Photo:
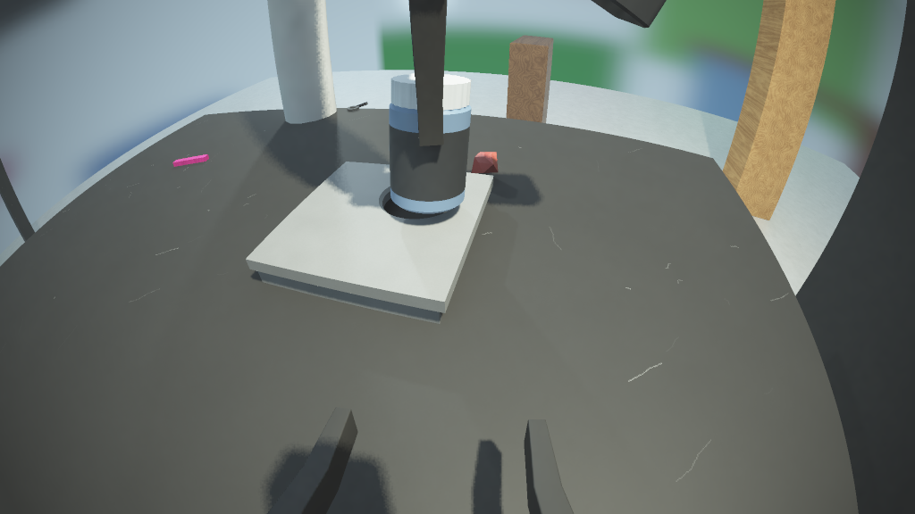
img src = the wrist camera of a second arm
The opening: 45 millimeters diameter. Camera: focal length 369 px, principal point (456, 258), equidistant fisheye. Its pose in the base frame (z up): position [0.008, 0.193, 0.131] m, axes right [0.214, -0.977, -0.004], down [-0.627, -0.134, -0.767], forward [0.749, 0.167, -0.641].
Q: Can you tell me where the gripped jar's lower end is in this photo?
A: (427, 197)
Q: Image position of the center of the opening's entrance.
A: (418, 196)
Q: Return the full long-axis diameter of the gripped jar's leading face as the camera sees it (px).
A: 66
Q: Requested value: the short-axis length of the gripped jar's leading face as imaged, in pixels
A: 30
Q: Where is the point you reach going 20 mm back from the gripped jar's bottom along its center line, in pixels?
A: (428, 164)
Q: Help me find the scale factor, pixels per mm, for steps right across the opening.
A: 1.6
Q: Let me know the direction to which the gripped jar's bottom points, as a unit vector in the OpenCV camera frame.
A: [-0.06, 0.81, 0.59]
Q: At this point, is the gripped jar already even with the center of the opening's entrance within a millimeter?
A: no
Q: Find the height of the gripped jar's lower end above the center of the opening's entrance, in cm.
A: 0.77
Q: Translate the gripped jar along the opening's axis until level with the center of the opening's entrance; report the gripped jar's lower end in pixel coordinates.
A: (428, 209)
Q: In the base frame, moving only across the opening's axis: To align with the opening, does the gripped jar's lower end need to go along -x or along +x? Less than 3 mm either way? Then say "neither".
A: +x
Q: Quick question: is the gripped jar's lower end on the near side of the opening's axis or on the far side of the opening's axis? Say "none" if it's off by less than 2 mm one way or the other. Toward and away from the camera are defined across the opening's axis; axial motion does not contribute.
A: near side
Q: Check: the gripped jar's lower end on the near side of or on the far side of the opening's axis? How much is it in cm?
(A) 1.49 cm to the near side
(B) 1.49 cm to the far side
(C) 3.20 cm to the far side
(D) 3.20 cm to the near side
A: A
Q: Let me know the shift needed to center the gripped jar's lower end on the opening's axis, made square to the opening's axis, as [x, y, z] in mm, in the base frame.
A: [12.6, 9.6, 0.0]
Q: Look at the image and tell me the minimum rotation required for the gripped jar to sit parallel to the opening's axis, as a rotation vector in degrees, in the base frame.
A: [-3, -4, 0]
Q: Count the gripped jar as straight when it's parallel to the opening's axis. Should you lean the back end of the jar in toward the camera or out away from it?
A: toward
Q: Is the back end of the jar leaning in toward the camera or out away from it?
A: away
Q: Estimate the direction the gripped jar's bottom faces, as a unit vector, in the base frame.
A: [-0.08, 0.05, -1.00]
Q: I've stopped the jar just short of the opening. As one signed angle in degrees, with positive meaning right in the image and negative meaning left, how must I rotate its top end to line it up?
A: -4.0°
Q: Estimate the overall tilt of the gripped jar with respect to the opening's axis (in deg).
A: 5.2
